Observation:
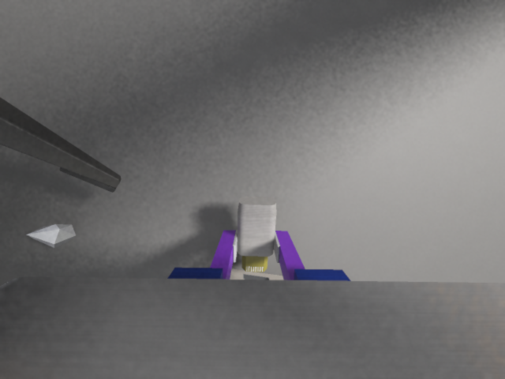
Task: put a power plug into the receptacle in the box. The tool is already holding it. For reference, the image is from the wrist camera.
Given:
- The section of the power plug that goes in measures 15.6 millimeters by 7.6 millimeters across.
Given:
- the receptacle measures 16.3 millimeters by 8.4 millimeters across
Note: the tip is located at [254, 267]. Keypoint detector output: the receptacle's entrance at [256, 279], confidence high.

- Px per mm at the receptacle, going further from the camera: 0.8
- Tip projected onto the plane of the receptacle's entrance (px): [252, 280]
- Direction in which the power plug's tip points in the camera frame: [-0.03, 0.94, 0.34]
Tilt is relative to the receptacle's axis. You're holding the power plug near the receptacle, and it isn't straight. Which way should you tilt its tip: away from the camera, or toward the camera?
toward
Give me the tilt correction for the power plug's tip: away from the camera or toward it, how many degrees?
Toward the camera, 15°
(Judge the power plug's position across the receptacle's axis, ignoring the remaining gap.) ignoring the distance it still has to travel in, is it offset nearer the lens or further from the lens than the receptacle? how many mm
nearer the lens, 3 mm
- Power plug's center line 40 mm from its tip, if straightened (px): [264, 204]
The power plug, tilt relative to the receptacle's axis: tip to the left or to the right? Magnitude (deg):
Right, 5 degrees
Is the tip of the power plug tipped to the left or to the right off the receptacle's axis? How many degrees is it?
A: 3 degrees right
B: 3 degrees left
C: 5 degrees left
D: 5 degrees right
D
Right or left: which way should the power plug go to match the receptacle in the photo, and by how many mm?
Right, 2 mm
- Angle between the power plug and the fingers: 79 degrees
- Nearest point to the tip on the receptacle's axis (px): [258, 266]
